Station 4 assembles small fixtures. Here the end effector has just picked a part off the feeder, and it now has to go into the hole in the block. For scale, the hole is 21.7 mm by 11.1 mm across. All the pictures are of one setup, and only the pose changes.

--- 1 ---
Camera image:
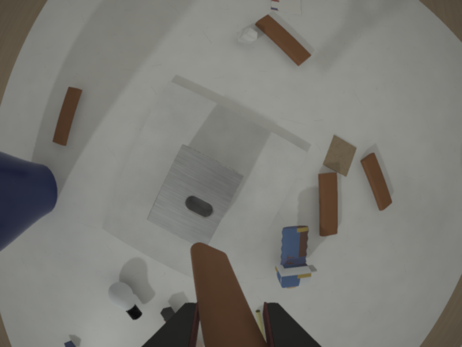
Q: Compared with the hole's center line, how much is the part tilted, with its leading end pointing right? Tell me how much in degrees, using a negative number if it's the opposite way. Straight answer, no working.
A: -11
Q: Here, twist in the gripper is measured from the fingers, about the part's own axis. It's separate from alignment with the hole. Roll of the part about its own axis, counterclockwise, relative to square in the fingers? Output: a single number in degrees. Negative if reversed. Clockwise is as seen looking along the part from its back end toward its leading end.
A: -32
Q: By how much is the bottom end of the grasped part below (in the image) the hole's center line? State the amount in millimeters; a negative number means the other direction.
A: 10.1
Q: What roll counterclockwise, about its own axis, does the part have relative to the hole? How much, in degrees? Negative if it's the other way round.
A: -3
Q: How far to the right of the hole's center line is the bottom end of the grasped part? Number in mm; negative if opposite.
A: 11.0
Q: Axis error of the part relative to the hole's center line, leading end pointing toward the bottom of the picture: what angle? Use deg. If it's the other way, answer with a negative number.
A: -6
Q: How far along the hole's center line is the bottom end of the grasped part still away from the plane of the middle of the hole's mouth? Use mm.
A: Can't tell exactly when looking along the axis: roughly 47 to 64 mm. A look from the side would help.

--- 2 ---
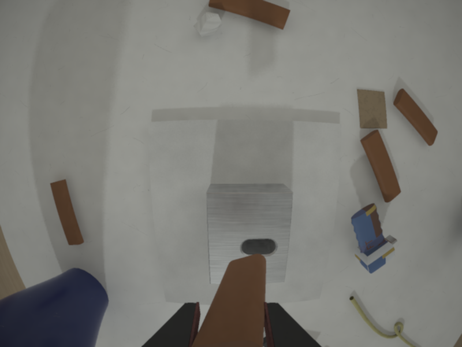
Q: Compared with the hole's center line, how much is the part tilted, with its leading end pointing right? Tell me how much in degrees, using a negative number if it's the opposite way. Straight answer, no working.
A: 7
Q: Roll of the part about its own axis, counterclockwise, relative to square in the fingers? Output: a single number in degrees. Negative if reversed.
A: 19
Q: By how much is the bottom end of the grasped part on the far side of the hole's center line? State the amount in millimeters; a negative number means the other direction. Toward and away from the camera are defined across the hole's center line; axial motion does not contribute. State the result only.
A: -8.8
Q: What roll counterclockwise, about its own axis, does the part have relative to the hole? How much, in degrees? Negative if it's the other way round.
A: 20
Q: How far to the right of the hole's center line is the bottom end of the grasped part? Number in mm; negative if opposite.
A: -8.1
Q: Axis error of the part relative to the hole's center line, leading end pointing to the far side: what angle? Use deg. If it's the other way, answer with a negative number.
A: 9
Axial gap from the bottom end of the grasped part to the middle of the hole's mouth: 30.9 mm

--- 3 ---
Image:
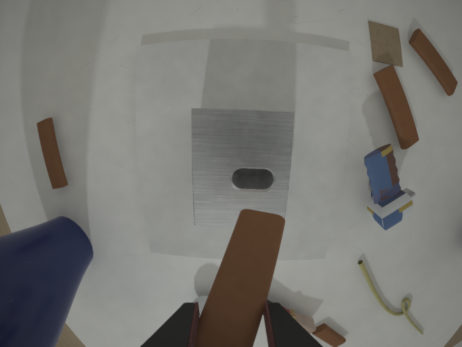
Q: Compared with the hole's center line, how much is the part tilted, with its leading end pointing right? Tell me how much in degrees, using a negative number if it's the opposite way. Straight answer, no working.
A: 21
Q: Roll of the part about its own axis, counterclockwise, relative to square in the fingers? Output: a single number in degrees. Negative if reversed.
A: 5
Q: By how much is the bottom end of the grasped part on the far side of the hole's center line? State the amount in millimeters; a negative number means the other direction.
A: 7.8
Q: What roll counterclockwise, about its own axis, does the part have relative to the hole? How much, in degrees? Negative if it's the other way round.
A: 1
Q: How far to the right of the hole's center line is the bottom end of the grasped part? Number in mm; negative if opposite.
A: 1.4
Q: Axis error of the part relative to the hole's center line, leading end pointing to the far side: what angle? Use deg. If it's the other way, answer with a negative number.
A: -25
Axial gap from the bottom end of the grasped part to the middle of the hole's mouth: 27.5 mm

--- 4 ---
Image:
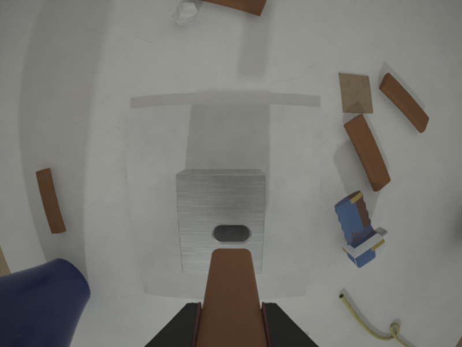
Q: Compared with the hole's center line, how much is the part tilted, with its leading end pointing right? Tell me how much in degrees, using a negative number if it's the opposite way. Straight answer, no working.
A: 0
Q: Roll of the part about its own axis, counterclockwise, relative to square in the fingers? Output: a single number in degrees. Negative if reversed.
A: 0
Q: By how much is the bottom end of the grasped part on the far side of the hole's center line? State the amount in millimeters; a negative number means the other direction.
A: 0.0
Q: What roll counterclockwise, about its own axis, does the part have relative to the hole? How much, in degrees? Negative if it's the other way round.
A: 0
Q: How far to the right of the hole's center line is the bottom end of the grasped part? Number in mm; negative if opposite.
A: 0.0
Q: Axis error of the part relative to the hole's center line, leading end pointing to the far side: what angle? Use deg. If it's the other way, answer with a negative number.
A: 0
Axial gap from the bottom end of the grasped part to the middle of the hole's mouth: 26.6 mm

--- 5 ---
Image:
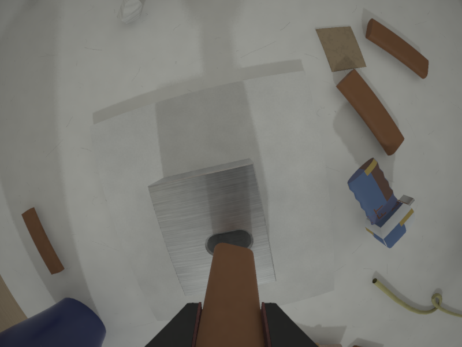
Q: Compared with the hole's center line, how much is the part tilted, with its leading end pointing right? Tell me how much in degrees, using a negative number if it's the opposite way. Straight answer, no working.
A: 1
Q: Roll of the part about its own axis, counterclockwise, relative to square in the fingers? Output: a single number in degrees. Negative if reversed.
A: -15
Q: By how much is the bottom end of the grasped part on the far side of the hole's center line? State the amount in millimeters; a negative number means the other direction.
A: 3.5
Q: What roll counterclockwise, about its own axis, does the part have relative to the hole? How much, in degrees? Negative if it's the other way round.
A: -27
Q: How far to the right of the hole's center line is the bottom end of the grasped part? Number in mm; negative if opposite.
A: 2.4
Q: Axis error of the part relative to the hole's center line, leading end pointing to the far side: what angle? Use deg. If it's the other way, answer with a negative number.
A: -2
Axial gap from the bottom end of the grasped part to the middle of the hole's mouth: 3.4 mm

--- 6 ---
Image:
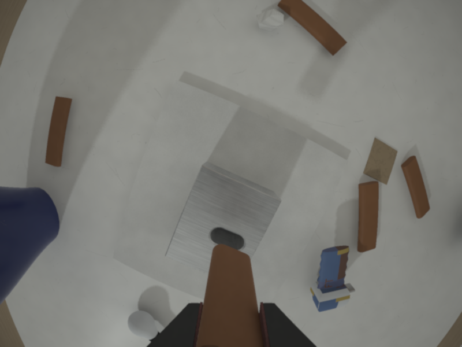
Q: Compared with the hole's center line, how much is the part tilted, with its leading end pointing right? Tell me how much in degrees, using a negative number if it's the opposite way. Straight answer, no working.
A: 0
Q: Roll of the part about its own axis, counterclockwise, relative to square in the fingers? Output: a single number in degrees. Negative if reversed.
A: -25
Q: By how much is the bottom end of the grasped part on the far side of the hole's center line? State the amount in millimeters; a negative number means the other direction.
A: -4.9
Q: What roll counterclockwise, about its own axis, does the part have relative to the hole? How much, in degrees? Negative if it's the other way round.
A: -1
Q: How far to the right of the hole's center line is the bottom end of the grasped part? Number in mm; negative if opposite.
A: 2.4
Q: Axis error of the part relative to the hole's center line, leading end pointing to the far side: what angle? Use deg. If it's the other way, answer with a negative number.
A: 0
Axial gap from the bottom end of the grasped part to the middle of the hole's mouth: 29.4 mm

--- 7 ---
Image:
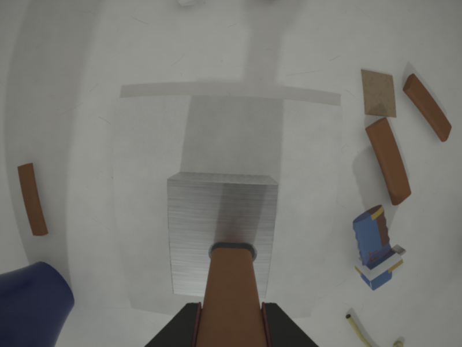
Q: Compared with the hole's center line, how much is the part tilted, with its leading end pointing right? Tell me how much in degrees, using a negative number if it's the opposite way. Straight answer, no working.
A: 0
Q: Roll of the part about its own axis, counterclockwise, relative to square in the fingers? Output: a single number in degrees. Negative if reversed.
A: -2
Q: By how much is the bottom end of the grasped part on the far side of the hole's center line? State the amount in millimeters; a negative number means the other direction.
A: -0.1
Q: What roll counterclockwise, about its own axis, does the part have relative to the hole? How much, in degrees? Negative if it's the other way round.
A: 0
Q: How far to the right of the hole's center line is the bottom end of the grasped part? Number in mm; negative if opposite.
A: -0.6
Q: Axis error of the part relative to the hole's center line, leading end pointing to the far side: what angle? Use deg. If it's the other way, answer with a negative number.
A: 0
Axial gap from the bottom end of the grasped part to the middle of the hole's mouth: 2.3 mm

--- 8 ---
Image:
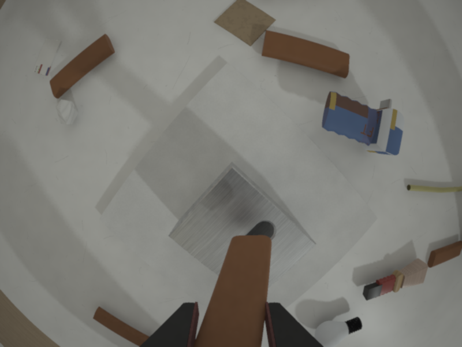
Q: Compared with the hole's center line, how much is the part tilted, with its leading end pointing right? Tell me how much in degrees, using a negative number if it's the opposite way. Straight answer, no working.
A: 14
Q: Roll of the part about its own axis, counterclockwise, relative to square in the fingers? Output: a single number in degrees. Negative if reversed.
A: 8
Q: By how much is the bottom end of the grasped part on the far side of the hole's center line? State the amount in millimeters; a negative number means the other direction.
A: -5.2
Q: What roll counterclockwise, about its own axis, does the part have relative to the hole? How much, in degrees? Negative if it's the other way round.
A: -41
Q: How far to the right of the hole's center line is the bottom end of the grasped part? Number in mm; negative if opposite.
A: -3.3
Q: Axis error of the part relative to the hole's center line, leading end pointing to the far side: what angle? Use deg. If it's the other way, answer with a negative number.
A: -9
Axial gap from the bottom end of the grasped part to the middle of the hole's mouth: 14.0 mm
